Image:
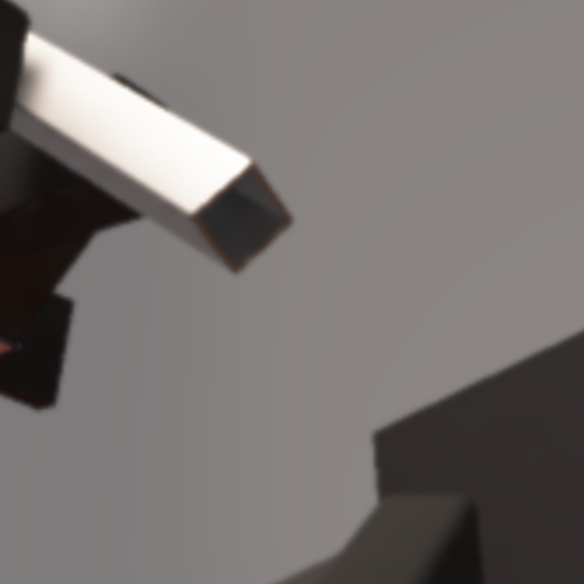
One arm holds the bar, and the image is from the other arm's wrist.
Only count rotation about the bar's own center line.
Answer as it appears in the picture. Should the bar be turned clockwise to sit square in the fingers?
No

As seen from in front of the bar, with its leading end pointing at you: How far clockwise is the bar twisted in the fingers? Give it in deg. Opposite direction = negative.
19
